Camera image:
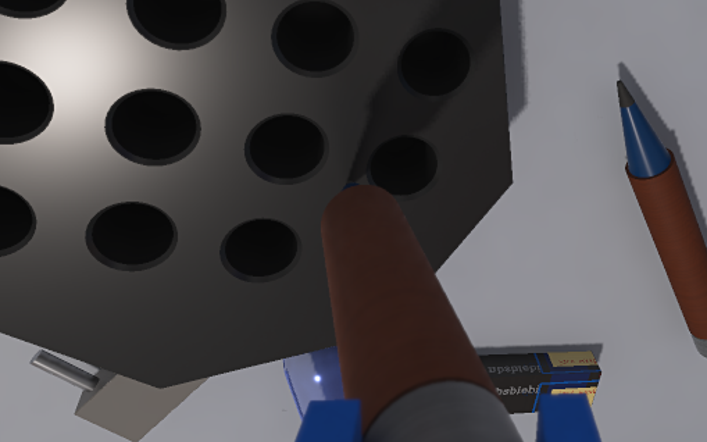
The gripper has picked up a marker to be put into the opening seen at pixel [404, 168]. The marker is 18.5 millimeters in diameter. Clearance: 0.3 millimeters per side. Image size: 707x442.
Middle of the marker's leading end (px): (349, 184)
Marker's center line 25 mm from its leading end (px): (357, 209)

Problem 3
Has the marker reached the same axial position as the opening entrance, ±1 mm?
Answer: Yes
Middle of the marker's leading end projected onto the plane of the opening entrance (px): (349, 183)
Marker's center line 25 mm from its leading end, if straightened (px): (354, 234)

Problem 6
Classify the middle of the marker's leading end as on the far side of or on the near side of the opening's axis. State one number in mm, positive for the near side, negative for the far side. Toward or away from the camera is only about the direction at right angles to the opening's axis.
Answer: -1

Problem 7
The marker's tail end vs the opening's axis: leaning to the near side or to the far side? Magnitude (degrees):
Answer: Near side, 15°

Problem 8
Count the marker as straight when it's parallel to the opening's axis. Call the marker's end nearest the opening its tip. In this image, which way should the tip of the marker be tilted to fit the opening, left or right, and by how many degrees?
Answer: Right, 4 degrees

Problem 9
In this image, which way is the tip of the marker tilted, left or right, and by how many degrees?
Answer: Left, 4 degrees
